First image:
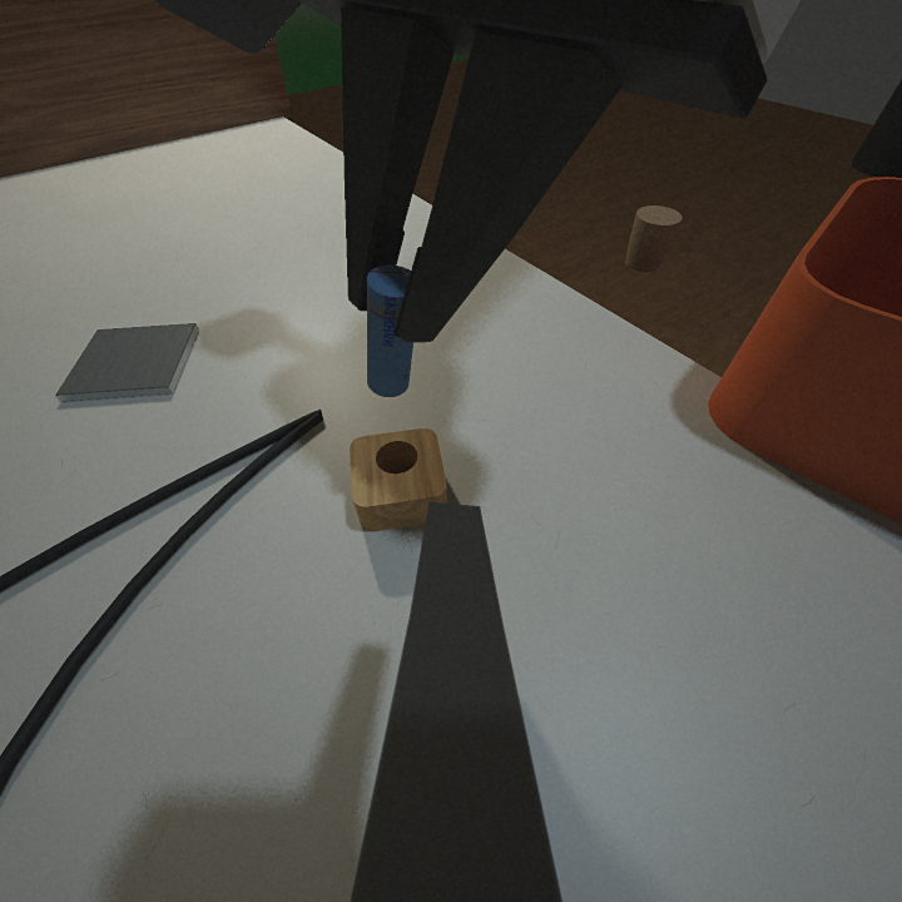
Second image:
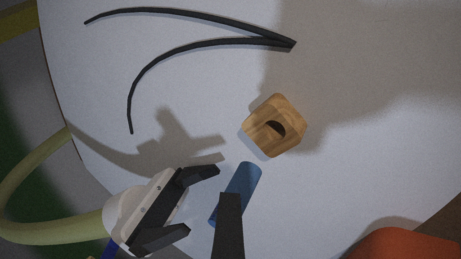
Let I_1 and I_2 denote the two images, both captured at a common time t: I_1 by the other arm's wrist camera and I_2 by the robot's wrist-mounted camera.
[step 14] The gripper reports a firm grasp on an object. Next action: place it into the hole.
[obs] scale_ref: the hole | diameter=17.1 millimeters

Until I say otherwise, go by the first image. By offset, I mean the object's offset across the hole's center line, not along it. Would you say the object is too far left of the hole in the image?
No
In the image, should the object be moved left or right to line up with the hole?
Left
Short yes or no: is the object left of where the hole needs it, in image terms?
No
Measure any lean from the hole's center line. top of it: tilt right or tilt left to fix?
left
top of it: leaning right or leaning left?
right
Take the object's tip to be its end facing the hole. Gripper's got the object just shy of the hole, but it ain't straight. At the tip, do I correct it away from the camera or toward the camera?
Toward
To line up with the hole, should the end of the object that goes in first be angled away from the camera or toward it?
toward
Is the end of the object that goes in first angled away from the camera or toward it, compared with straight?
away
